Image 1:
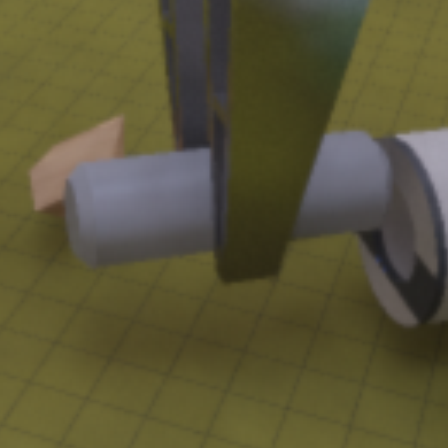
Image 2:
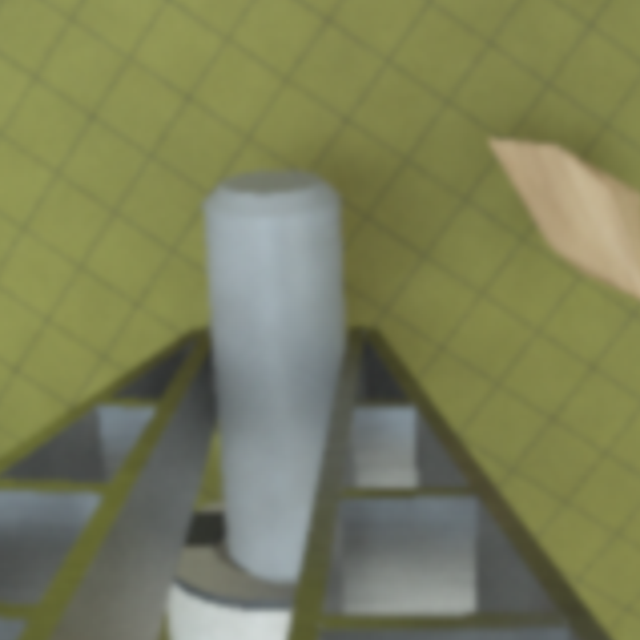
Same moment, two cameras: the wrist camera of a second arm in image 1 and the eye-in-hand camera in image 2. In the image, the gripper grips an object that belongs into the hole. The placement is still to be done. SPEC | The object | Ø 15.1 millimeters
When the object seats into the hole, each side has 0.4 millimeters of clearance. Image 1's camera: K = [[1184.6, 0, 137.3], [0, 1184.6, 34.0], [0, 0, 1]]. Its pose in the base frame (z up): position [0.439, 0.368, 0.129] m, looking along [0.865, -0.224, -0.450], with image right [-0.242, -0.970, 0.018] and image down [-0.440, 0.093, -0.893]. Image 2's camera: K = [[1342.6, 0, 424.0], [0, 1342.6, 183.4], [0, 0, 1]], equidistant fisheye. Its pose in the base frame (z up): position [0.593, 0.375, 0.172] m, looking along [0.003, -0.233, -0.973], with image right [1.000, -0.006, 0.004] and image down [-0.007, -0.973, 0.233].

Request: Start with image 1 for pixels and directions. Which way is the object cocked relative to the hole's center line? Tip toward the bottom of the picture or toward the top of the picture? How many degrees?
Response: 0°
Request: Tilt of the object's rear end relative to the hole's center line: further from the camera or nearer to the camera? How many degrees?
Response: nearer, 1°
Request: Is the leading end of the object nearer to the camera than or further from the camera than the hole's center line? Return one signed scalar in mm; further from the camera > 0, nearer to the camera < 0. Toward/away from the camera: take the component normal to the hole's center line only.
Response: -2.3
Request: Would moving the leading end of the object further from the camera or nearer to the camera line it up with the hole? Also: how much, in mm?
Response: further, 2.3 mm
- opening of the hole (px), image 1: (392, 230)
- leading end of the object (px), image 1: (376, 178)
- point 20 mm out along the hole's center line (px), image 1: (269, 247)
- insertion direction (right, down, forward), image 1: [0.97, -0.09, 0.22]
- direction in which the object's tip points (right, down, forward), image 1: [0.97, -0.09, 0.24]
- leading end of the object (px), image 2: (291, 559)
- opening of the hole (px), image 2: (273, 542)
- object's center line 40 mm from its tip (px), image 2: (274, 246)
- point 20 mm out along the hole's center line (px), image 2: (265, 400)
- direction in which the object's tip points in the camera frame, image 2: [0.01, 0.97, 0.24]
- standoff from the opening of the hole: 2.1 mm
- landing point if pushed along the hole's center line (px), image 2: (292, 573)
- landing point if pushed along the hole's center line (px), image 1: (389, 176)
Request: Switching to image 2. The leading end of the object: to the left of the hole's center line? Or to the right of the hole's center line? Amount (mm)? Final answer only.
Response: right, 2.1 mm
